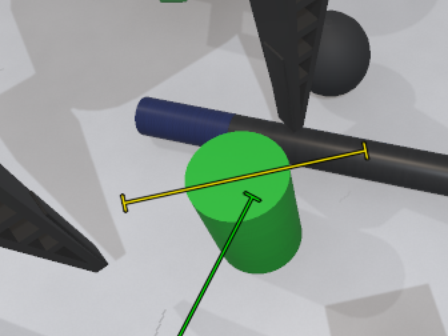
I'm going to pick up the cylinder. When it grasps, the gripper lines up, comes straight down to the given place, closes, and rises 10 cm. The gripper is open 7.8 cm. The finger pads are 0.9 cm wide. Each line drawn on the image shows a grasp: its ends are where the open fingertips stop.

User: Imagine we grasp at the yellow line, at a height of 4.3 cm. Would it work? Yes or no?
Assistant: Yes
